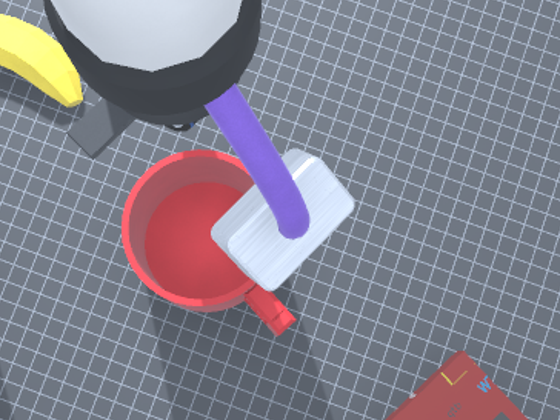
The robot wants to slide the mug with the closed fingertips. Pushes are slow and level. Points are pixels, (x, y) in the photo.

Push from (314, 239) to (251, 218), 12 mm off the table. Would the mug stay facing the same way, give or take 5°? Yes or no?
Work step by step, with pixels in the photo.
In the photo, it goes mostly left.
The center of mass is at (211, 245). Projected to the push's height, it's at (213, 249).
The push's line passes above the center of mass.
Pushing left, above the center of mass, turns it counterclockwise.
Answer: No
